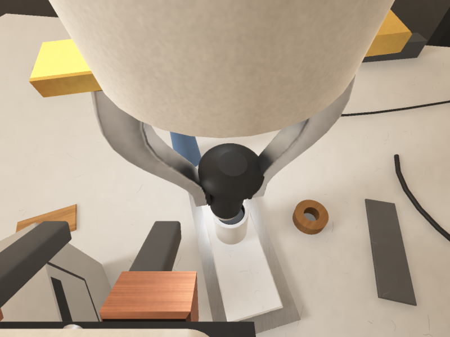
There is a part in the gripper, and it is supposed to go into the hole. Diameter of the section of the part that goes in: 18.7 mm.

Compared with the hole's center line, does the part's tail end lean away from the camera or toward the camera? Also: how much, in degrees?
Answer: Toward, 4°
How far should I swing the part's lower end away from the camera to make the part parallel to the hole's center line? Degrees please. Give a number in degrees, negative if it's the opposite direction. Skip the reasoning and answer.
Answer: -4
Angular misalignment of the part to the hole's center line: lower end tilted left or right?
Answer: Left
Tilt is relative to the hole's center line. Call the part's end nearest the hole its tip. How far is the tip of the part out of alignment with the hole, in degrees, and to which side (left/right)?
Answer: 6 degrees, left
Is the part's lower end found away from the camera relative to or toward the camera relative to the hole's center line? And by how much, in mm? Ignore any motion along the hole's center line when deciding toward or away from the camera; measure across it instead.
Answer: Away, 1.5 mm
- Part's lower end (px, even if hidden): (225, 208)
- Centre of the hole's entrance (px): (230, 211)
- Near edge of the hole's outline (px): (231, 223)
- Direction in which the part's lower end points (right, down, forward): [-0.07, 0.54, 0.84]
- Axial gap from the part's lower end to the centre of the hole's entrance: 1.9 mm
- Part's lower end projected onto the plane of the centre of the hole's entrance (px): (225, 209)
